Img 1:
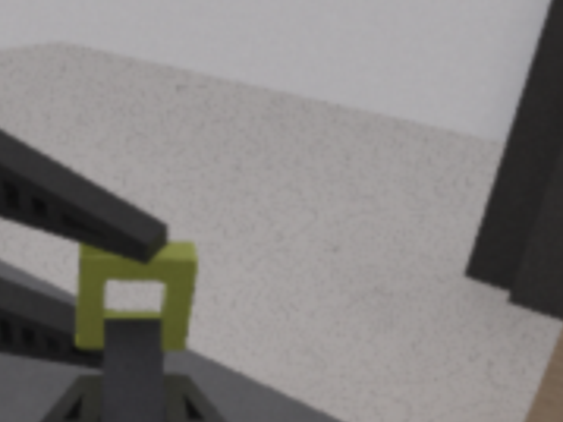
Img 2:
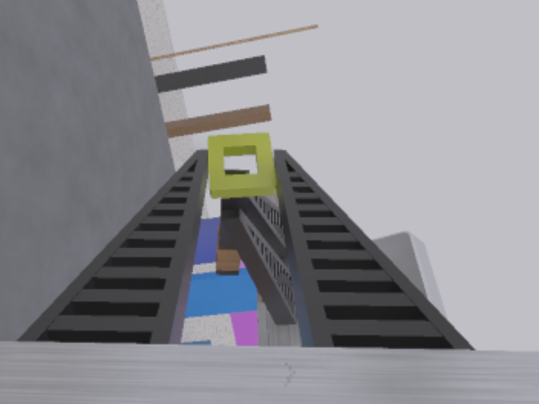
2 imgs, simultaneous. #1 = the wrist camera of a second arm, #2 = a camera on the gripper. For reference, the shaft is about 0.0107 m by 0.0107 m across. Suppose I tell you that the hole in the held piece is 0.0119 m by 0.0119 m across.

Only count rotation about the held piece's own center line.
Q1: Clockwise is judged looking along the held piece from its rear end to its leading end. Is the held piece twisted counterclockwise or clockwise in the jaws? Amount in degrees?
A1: 4° counterclockwise

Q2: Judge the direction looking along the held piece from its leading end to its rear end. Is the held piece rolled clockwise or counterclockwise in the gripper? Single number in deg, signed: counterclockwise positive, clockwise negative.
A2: -4
